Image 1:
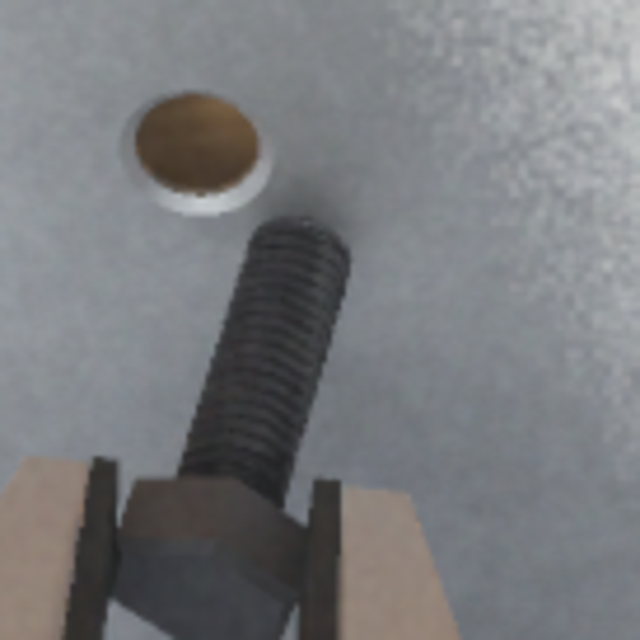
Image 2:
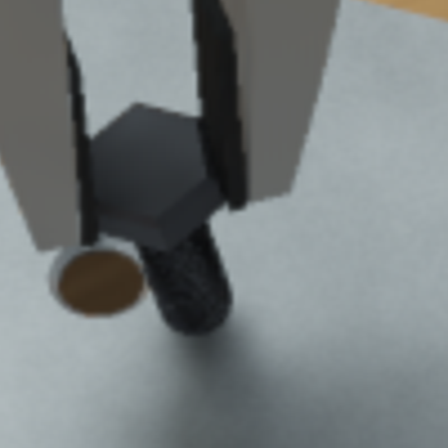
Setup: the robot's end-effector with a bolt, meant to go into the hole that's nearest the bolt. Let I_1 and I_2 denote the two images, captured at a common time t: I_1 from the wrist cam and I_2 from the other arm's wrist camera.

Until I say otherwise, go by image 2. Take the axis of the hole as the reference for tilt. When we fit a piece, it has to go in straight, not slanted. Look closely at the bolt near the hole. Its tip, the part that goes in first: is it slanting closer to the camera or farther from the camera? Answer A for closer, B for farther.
B
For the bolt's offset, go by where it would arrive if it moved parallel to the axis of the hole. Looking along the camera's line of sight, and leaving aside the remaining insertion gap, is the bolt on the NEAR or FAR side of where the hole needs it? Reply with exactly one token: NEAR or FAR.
NEAR
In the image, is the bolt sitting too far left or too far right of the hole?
Right
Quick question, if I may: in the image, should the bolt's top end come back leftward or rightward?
It should come back 8° rightward.
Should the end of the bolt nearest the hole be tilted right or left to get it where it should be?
left
